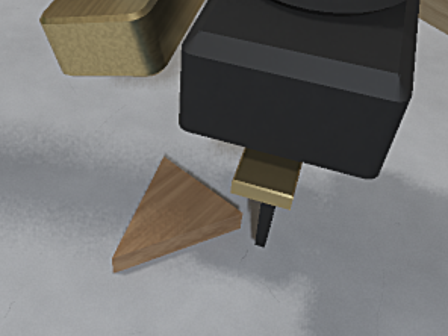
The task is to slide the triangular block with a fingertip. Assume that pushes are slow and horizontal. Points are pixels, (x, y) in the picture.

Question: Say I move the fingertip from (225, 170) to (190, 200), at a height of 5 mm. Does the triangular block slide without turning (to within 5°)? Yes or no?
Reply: Yes
